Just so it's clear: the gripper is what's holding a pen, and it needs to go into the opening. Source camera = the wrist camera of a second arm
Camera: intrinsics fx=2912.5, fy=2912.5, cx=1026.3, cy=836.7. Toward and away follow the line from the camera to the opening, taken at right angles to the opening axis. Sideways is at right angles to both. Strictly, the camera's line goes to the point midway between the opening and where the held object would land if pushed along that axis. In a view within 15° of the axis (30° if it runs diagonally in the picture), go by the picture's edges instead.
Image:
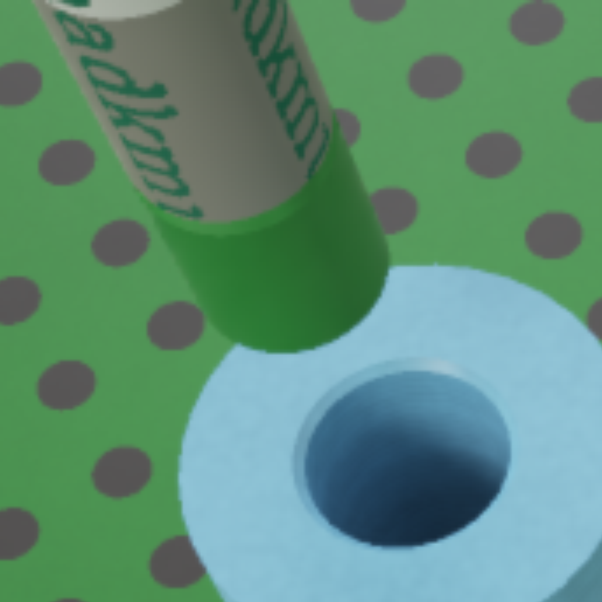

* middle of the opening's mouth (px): (405, 453)
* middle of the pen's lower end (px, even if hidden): (297, 279)
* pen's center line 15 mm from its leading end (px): (203, 83)
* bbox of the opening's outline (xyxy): [302, 365, 509, 542]
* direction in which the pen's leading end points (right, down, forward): [0.02, 0.35, 0.94]
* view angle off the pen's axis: 34.4°
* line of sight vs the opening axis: 34.1°
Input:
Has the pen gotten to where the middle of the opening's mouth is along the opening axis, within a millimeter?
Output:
no
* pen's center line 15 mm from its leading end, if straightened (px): (206, 63)
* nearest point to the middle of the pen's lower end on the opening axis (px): (361, 341)
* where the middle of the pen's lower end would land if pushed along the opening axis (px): (344, 393)
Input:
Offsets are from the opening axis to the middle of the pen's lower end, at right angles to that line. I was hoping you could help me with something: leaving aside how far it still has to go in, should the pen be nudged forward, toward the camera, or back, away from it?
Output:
forward
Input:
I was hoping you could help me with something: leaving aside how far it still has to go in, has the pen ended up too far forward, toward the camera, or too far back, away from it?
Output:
back
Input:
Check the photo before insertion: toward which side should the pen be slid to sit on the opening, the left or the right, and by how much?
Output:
The right, 1.6 mm
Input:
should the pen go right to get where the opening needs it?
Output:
yes
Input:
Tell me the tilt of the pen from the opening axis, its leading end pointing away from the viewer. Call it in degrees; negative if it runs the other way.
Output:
3.5
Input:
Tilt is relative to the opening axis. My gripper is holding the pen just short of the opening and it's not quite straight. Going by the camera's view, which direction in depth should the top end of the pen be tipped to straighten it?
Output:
Away from the camera
